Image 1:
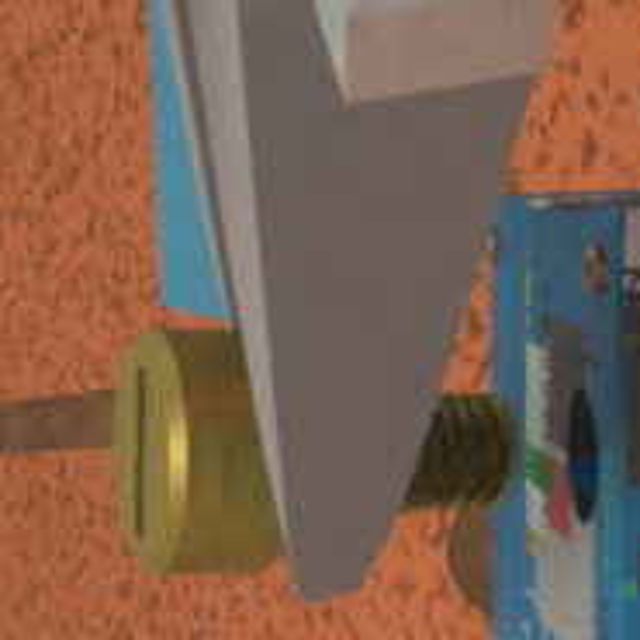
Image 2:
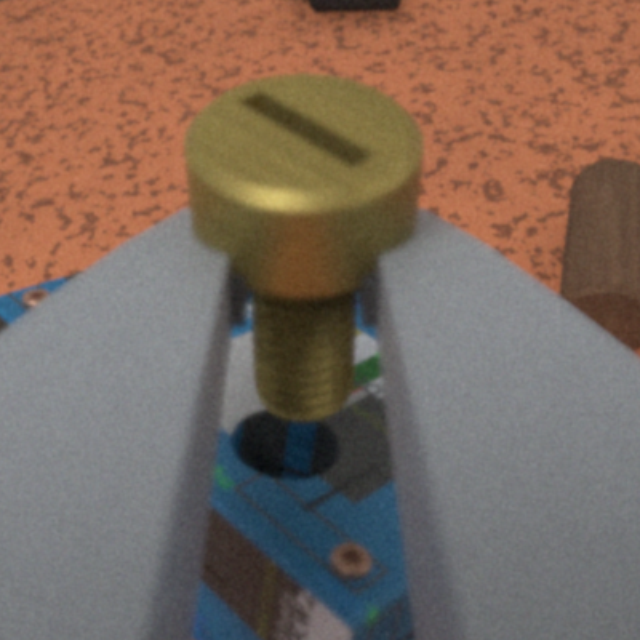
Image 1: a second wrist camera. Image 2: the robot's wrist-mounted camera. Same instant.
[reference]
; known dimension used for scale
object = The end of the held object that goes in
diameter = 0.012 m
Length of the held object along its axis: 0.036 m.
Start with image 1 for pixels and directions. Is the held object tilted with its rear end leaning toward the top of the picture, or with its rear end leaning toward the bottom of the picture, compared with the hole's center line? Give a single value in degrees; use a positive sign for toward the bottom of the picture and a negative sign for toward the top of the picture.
-2
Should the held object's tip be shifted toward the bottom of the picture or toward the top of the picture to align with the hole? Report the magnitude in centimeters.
Down, 0.10 cm
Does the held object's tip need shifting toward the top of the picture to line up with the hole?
No
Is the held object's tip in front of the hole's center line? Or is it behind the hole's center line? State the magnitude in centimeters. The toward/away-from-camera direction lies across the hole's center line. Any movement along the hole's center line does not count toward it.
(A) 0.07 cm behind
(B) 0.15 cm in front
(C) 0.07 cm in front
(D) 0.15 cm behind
A
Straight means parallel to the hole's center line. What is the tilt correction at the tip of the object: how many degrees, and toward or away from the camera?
15° toward the camera
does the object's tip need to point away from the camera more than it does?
no
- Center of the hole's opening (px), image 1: (582, 456)
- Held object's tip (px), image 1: (494, 451)
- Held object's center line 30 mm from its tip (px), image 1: (205, 452)
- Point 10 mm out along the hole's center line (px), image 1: (483, 461)
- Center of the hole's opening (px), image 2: (285, 442)
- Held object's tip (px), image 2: (303, 385)
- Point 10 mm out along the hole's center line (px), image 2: (295, 375)
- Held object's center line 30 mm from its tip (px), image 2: (303, 182)
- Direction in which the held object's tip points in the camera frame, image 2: [0.00, 0.77, 0.64]
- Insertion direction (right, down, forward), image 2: [-0.12, 0.89, 0.44]
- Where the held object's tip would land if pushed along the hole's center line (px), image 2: (295, 443)
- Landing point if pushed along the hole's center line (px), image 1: (580, 446)
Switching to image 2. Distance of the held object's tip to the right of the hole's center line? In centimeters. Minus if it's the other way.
+0.12
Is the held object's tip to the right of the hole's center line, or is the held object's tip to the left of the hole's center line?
Right
